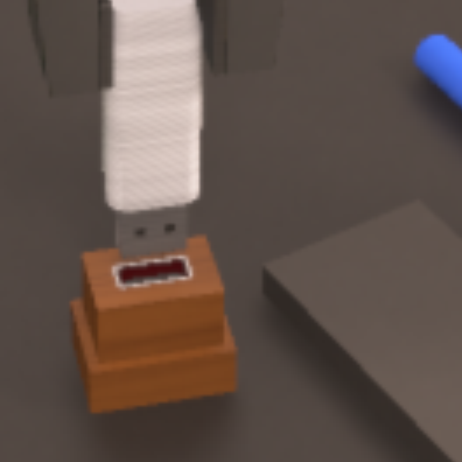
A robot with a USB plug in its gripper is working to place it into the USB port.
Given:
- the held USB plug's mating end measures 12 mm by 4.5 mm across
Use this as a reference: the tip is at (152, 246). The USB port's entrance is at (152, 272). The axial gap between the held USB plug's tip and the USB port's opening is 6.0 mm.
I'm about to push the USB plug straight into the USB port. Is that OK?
Yes. It's lined up and straight, so slide it straight in.

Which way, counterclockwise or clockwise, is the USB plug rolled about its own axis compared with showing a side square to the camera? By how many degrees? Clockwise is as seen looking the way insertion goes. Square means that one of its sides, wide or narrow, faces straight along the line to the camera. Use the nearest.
12 degrees counterclockwise
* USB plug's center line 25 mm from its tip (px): (151, 136)
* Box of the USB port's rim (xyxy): [115, 258, 189, 286]
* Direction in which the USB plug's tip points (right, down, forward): [-0.01, 0.81, 0.59]
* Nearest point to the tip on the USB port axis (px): (152, 246)
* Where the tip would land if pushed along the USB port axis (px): (152, 272)
